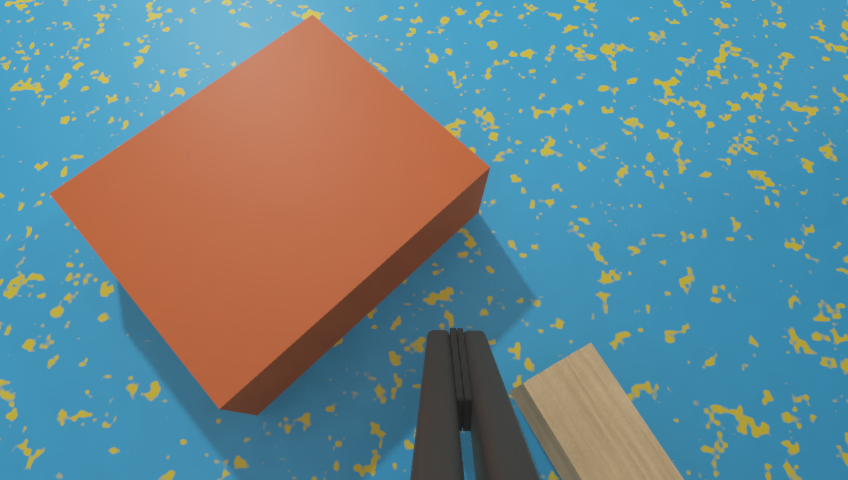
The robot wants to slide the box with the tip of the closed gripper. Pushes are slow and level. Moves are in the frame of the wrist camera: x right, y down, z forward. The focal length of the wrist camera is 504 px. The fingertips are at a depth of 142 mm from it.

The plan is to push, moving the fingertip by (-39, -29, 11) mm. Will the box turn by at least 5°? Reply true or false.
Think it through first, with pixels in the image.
The push goes from (455, 341) to (326, 238).
In the image, it goes mostly left.
The center of mass is at (286, 203).
The push's line passes through the center of mass.
Pushing left, through the center of mass, slides it with almost no turn.
Answer: false
